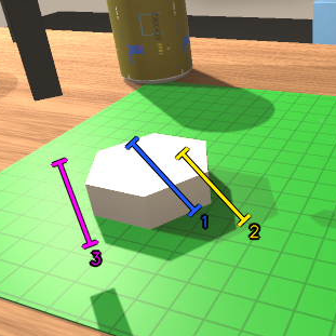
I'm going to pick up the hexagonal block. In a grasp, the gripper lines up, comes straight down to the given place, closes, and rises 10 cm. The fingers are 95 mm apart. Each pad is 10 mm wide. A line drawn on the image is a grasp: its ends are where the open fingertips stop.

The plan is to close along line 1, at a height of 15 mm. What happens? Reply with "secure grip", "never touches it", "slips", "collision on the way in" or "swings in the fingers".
secure grip
